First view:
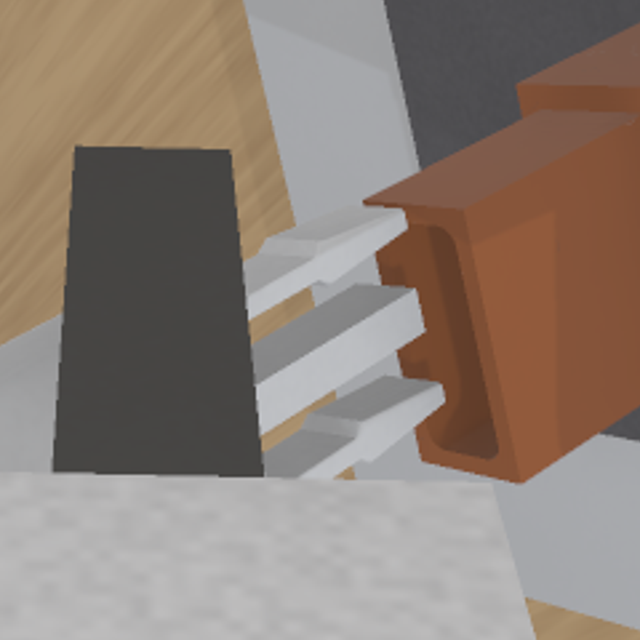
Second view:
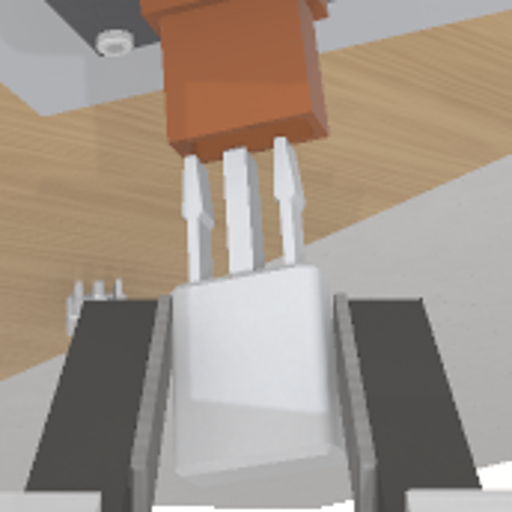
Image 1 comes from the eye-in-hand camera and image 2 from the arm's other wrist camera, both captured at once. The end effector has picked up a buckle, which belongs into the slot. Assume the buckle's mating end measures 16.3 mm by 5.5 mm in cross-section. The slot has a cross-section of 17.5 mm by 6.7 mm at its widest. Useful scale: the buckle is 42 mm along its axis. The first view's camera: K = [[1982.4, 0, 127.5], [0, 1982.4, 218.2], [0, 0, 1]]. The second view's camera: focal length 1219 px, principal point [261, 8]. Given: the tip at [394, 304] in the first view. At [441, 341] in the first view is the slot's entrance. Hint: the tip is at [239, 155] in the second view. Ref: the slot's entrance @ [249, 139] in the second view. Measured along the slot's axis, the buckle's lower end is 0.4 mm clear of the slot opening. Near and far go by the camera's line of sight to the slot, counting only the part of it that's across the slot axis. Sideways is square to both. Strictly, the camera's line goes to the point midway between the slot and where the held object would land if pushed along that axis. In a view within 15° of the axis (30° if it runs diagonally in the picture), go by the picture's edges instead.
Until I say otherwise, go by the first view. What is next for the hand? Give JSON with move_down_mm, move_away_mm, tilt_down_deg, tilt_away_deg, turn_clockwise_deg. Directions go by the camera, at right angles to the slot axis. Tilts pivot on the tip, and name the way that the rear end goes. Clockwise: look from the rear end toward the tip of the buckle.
{"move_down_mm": 3.8, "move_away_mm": -1.9, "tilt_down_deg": -2, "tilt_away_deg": 4, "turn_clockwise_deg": 0}
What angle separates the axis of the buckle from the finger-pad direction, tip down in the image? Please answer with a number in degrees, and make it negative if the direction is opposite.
-4
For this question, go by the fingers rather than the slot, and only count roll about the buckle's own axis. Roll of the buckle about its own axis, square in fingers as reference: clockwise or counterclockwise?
counterclockwise
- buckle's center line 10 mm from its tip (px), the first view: [301, 361]
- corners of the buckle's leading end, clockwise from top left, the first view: [343, 205], [403, 208], [446, 403], [386, 395]
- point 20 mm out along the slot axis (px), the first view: [232, 463]
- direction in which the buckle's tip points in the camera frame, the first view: [0.71, -0.35, 0.61]
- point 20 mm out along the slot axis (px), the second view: [264, 282]
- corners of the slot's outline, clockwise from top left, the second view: [181, 144], [304, 117], [317, 135], [197, 161]
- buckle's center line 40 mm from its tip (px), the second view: [260, 450]
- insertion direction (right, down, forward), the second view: [-0.10, -0.87, 0.49]
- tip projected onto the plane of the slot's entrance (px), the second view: [239, 152]
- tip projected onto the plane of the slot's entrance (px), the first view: [398, 302]
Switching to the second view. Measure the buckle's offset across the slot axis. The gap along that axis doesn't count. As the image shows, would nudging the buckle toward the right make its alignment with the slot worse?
No
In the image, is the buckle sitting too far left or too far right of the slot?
Left
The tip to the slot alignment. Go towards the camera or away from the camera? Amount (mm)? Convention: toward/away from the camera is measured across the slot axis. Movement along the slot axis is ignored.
towards, 4.0 mm
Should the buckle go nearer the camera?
Yes
